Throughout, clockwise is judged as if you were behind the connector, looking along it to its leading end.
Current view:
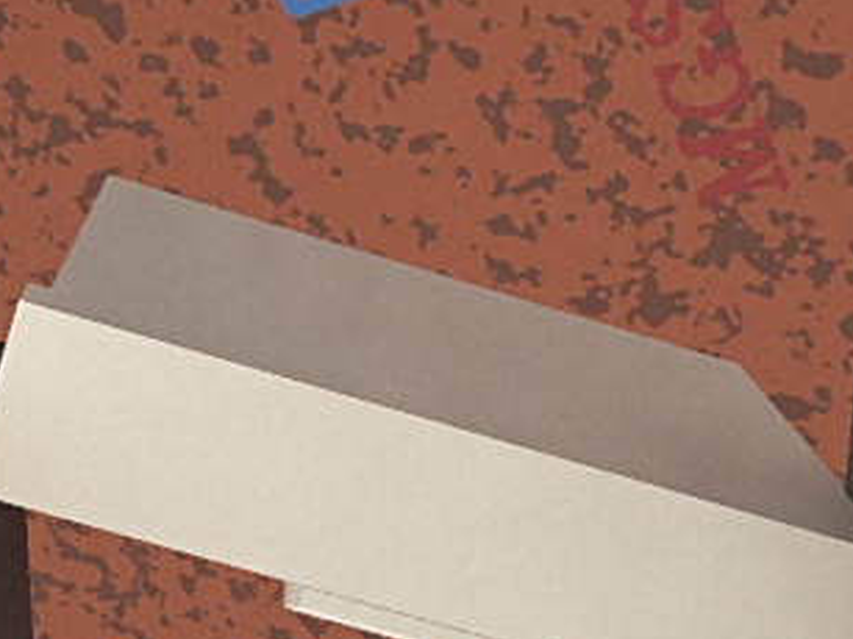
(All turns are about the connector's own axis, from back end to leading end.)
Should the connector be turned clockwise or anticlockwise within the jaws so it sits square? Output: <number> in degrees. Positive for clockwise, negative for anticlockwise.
-18
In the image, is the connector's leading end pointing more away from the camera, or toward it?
Away
